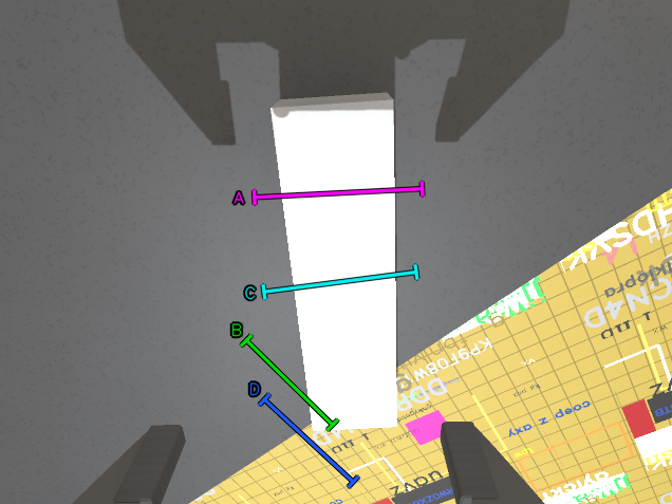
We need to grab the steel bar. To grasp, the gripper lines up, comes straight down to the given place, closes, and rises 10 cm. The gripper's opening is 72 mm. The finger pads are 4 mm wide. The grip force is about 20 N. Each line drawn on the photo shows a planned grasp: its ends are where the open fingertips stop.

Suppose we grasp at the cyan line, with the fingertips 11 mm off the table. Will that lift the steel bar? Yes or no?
Yes
